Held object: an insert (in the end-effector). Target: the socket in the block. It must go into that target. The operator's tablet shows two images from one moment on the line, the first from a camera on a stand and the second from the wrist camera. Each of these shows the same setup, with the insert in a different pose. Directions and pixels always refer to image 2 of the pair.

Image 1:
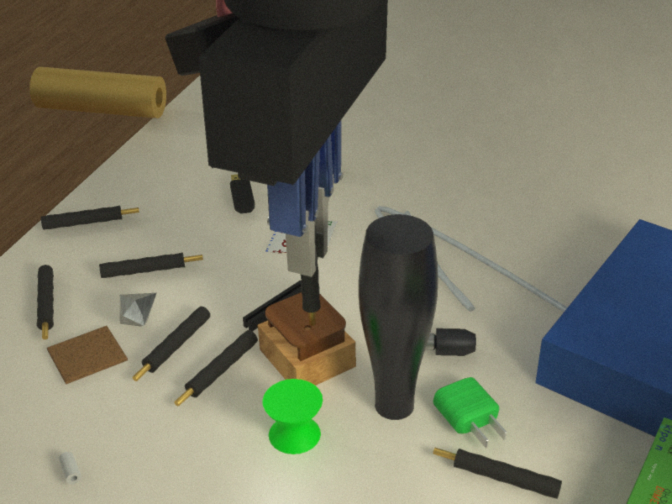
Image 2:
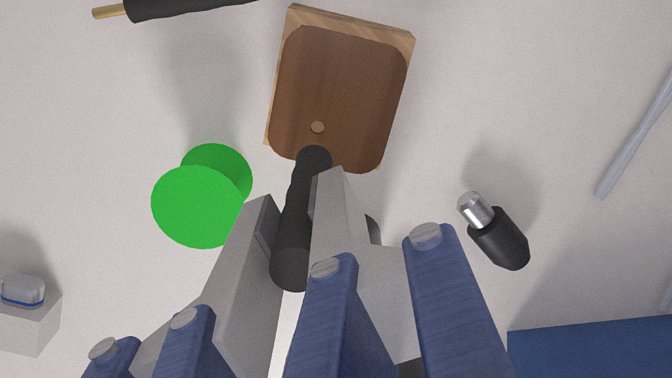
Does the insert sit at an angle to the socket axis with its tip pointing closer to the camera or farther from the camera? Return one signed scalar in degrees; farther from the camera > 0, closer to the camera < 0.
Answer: +1

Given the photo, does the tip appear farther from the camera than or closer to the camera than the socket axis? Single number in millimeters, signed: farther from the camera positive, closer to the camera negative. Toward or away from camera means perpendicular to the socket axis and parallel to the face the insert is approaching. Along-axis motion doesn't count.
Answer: +4.7

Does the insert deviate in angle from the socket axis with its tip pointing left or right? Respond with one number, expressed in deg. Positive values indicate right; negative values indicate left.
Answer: 0

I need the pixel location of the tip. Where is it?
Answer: (316, 147)

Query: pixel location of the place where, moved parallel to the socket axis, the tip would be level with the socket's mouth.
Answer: (317, 141)

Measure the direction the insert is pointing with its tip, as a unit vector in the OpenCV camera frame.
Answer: [0.02, -0.40, 0.92]

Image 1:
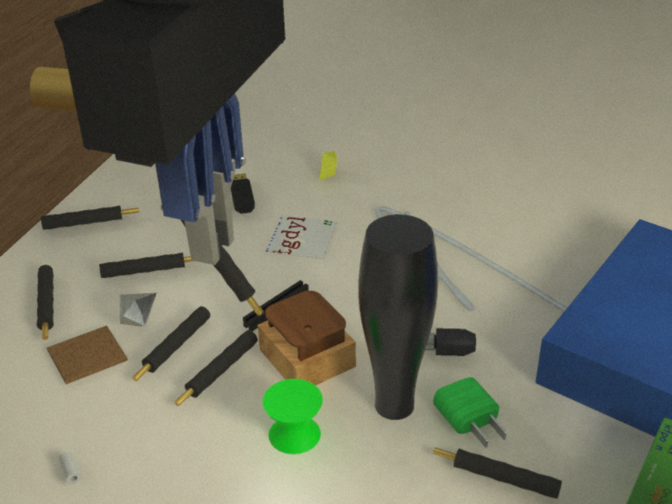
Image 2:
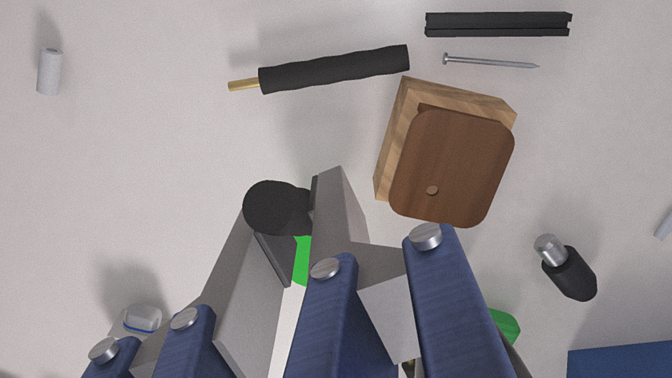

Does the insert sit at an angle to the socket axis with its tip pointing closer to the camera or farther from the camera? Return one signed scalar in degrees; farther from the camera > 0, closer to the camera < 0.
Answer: +33

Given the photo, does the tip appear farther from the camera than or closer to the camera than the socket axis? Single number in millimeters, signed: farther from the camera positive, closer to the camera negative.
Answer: -10.9

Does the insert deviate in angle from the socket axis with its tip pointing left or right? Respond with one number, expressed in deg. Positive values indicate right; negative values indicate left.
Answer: +6

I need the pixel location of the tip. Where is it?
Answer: (347, 219)

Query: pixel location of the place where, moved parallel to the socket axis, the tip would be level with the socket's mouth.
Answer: (346, 181)

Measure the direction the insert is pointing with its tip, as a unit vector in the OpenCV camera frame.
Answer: [0.23, 0.09, 0.97]

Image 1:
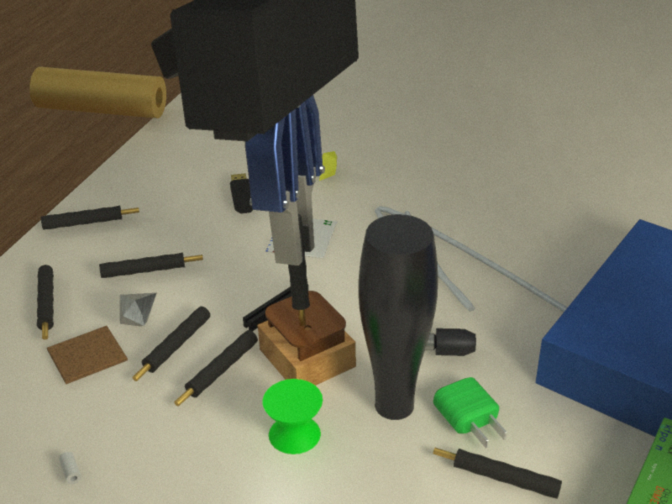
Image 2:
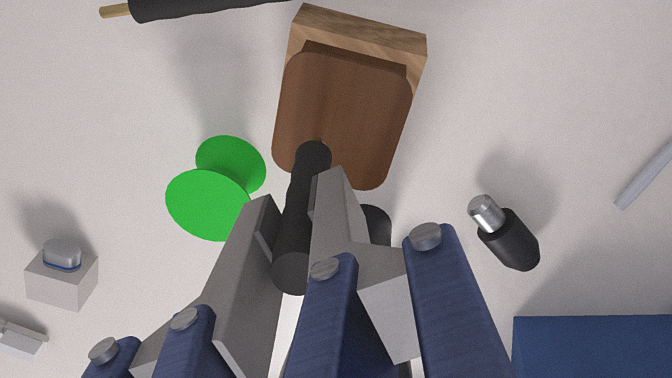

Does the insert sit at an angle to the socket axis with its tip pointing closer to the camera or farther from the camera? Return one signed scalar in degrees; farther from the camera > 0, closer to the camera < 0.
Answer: +12

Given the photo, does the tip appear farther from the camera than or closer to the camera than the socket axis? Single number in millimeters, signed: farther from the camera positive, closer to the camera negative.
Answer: -2.3

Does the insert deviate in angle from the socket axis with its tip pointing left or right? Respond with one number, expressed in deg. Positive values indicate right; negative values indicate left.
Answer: -3

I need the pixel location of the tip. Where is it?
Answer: (315, 141)

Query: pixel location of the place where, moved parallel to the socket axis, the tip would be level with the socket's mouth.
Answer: (316, 139)

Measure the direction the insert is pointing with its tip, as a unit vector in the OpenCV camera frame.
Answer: [0.01, -0.43, 0.90]

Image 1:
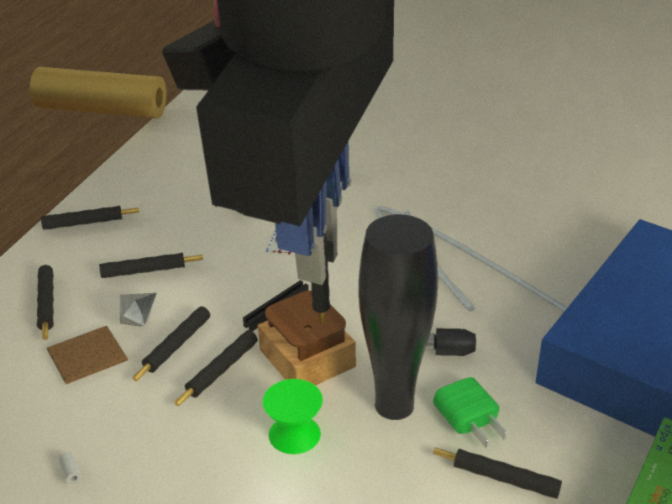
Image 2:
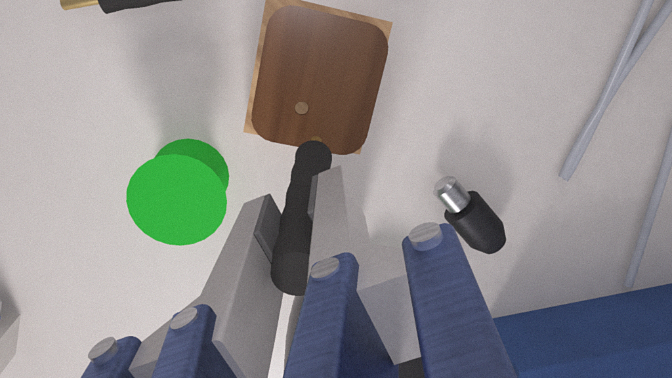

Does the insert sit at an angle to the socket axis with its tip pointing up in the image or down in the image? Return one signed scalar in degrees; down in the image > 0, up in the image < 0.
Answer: -5

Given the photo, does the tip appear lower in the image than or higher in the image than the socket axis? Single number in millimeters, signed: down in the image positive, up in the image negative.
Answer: +9.1

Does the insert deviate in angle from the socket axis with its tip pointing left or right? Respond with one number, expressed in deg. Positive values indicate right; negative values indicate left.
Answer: +7

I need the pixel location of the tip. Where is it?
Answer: (315, 141)

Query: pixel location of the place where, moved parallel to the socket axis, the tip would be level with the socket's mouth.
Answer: (314, 135)

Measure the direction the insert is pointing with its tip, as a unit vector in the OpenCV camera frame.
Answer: [0.01, -0.43, 0.90]

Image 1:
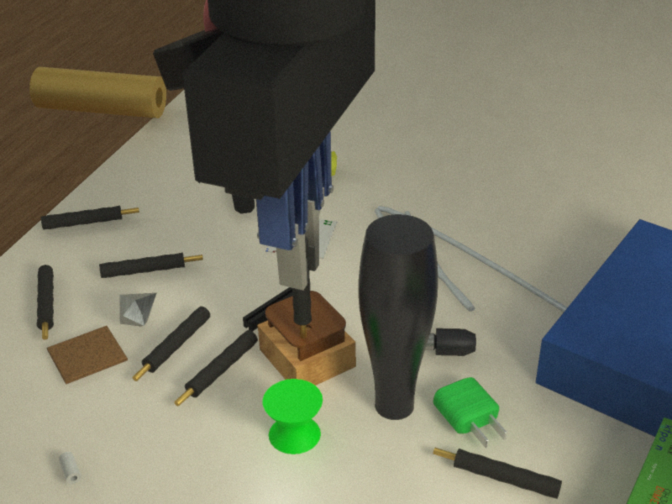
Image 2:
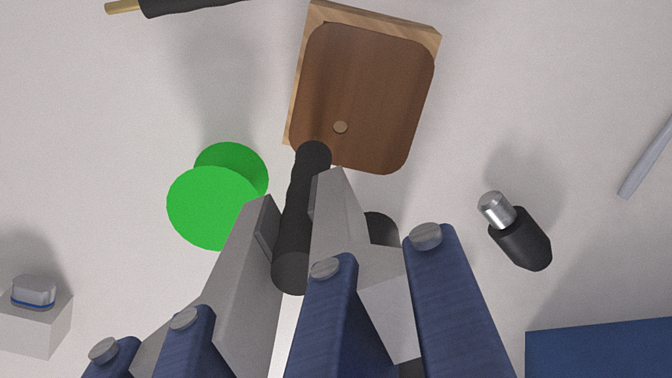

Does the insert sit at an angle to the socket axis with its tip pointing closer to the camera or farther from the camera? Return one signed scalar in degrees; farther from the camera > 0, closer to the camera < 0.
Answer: 0

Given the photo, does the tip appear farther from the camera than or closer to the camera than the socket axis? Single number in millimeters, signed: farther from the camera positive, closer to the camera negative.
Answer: +5.2

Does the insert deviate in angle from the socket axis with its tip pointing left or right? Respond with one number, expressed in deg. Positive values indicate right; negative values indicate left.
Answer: 0

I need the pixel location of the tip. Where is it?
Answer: (315, 141)

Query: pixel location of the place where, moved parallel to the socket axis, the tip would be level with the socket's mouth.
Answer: (316, 141)

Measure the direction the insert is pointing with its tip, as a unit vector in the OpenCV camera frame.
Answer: [0.01, -0.43, 0.90]
